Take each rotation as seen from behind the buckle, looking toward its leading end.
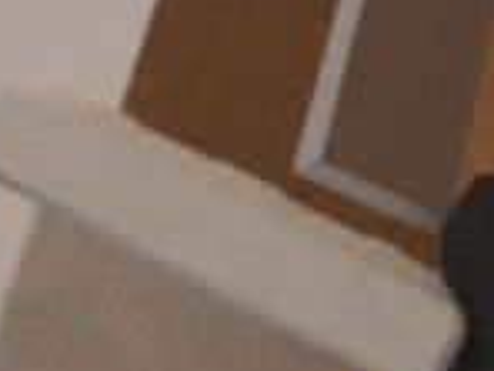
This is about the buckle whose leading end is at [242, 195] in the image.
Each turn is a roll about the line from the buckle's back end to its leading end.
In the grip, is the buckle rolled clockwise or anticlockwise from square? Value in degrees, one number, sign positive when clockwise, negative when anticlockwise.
19.5
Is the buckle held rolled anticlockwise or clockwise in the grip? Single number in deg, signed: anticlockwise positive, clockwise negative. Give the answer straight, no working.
-19.5
